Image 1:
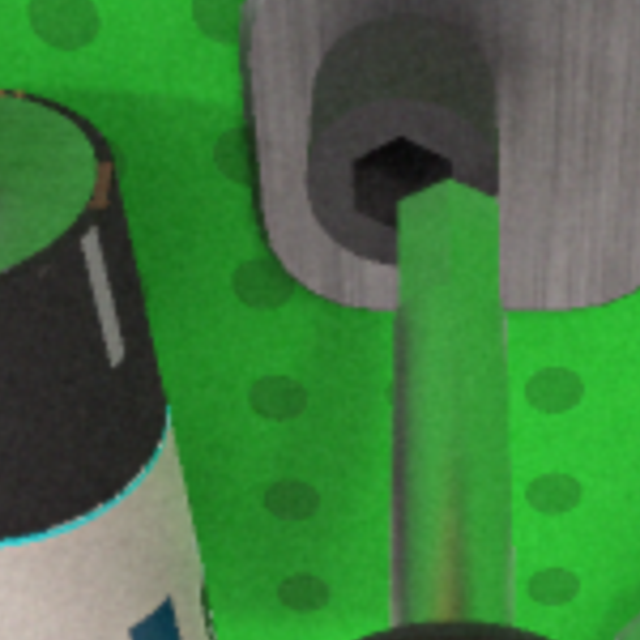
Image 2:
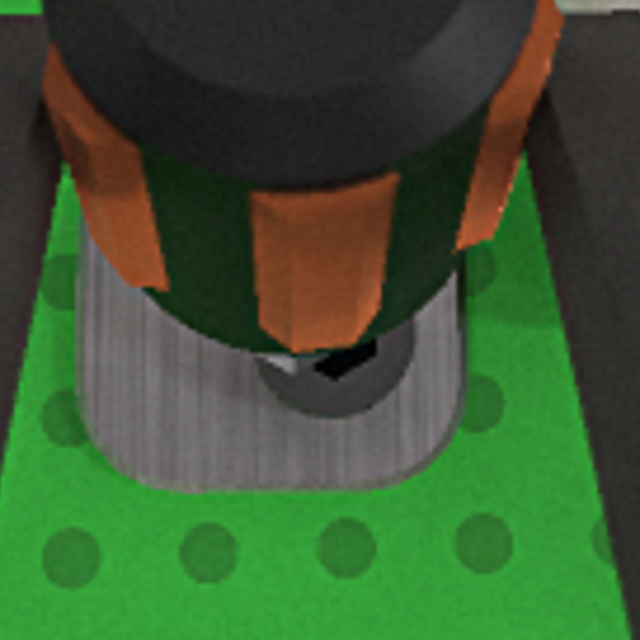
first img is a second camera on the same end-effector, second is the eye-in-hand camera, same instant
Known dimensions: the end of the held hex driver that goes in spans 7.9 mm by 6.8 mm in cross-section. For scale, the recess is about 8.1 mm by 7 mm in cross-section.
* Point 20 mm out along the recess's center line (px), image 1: [396, 369]
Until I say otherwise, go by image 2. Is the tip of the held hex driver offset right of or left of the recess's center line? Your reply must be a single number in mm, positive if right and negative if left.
-3.3
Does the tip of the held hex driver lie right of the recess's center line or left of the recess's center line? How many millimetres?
Left, 3.3 mm
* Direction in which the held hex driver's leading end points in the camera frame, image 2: [0.01, 0.39, 0.92]
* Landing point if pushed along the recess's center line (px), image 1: [449, 185]
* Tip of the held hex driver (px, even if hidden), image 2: [293, 328]
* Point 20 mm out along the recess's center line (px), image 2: [340, 312]
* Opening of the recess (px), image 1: [402, 185]
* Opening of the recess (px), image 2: [333, 331]
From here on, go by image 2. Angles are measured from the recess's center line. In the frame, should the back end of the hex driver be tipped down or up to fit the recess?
down
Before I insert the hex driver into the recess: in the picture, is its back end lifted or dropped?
Lifted
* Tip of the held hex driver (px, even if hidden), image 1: [448, 216]
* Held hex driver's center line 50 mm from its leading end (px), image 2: [291, 128]
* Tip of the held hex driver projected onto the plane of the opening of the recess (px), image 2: [293, 331]
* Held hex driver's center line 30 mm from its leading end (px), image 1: [451, 567]
